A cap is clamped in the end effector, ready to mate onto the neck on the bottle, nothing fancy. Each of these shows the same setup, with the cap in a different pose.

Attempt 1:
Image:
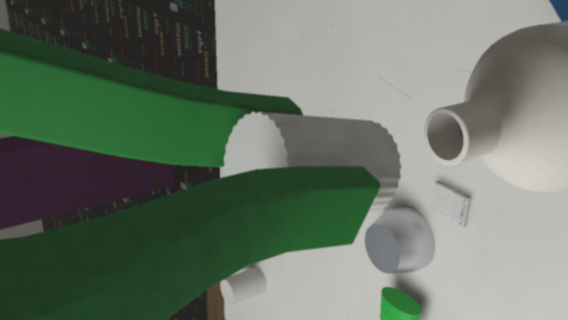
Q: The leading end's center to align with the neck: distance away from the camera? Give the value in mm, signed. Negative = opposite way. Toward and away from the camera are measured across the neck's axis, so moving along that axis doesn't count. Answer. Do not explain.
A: -5.1
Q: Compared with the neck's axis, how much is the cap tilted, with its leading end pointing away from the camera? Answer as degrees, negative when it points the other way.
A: 7.7
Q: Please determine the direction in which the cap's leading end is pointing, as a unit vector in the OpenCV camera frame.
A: [0.72, 0.00, 0.69]
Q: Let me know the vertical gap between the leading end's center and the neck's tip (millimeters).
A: 22.2 mm

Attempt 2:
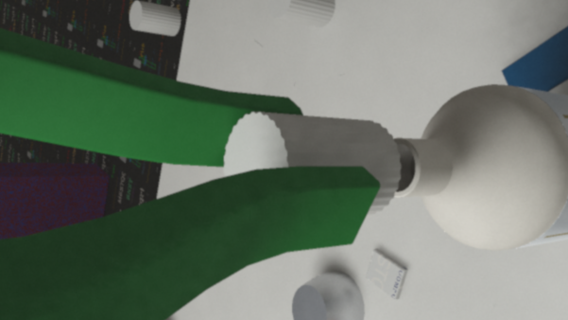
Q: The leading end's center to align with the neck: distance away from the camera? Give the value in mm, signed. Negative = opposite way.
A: 0.0
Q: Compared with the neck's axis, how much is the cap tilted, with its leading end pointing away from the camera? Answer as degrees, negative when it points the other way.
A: 0.0
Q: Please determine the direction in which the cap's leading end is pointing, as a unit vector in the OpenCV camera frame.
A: [0.72, 0.00, 0.69]
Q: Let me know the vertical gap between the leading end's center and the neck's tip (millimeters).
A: 10.6 mm

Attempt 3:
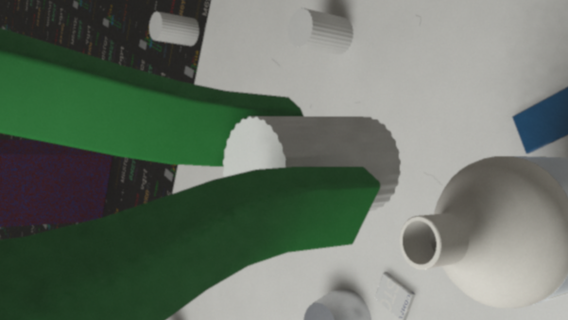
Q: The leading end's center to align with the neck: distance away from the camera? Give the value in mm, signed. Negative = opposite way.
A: 8.4
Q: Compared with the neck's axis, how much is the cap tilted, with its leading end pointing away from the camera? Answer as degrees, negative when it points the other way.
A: -0.7
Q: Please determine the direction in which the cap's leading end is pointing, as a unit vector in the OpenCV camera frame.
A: [0.73, -0.06, 0.69]
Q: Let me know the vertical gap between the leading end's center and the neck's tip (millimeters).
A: 26.9 mm

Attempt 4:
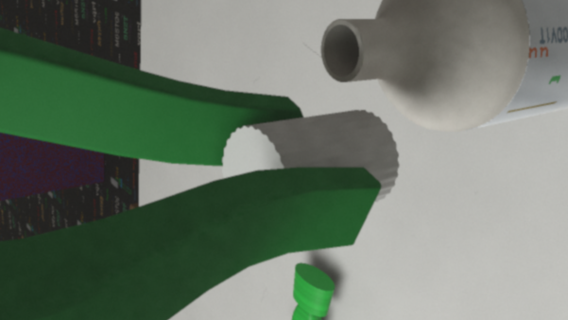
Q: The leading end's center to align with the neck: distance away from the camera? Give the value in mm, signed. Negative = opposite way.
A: 2.9
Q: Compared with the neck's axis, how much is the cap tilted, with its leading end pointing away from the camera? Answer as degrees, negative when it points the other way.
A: 0.0
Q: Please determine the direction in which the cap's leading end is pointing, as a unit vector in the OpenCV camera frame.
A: [0.72, -0.17, 0.68]
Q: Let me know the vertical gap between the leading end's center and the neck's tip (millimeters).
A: 0.1 mm

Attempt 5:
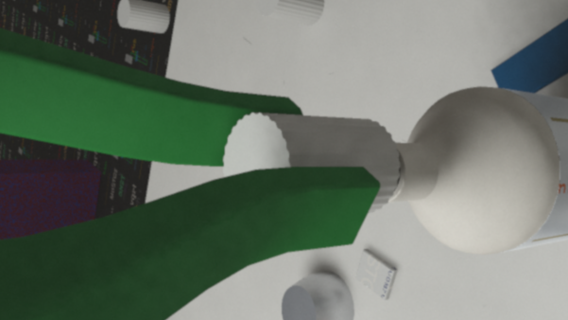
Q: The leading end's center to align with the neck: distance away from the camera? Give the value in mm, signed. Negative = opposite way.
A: 0.4
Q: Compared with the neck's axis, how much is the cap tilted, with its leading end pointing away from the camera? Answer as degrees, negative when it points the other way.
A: 0.9
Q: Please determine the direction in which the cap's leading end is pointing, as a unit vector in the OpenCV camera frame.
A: [0.70, -0.02, 0.71]
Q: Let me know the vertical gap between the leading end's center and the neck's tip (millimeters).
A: 6.4 mm
